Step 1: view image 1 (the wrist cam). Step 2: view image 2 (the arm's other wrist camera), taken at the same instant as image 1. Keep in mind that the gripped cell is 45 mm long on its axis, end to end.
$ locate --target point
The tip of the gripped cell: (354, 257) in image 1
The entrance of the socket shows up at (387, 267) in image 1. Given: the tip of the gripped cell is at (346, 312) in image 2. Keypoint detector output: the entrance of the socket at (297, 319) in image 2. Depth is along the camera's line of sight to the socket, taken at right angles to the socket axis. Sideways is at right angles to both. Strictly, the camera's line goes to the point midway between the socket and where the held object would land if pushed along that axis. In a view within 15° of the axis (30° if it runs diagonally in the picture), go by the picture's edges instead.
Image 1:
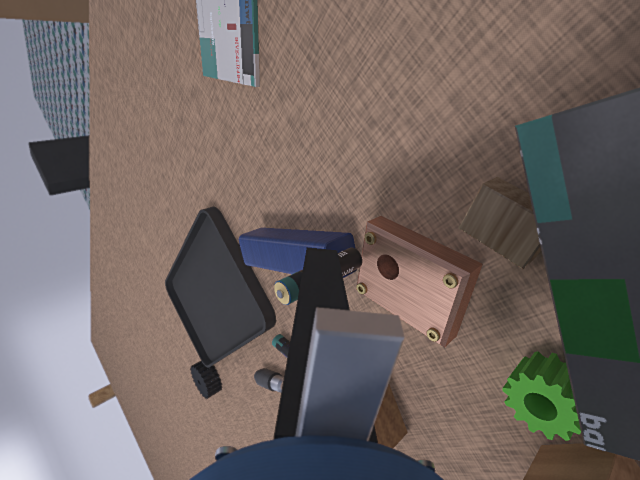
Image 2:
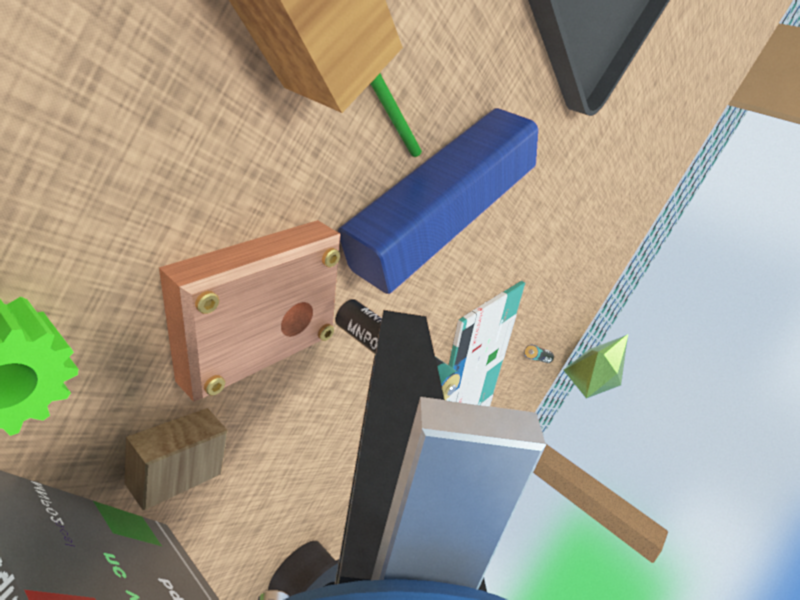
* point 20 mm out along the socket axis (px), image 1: (359, 283)
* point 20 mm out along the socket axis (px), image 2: (338, 352)
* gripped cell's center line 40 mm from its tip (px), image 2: (438, 380)
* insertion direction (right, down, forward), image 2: [-0.71, -0.47, 0.52]
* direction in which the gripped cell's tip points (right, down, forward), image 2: [-0.71, -0.48, 0.51]
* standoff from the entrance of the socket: 0.0063 m
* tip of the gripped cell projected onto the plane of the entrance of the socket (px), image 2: (333, 303)
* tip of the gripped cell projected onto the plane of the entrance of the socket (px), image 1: (363, 253)
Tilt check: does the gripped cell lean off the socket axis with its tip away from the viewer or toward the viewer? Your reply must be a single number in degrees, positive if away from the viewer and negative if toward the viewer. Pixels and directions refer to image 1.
0
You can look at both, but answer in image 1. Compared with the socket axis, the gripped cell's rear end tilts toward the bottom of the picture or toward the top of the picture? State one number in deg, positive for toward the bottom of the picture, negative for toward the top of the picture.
-1
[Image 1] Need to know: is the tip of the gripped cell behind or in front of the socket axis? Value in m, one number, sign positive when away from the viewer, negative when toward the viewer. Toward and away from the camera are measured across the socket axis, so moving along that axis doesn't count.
0.0099
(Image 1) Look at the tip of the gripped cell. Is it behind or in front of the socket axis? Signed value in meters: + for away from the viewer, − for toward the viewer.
0.0099
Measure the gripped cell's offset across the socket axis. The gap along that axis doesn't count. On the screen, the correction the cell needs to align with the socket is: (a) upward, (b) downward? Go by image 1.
(b) downward
